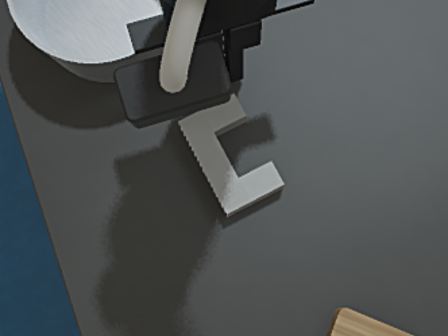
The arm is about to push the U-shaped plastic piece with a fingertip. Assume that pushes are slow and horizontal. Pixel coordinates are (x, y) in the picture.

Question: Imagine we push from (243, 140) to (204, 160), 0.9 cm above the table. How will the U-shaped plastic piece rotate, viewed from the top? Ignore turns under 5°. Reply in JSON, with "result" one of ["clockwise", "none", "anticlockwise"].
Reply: {"result": "anticlockwise"}
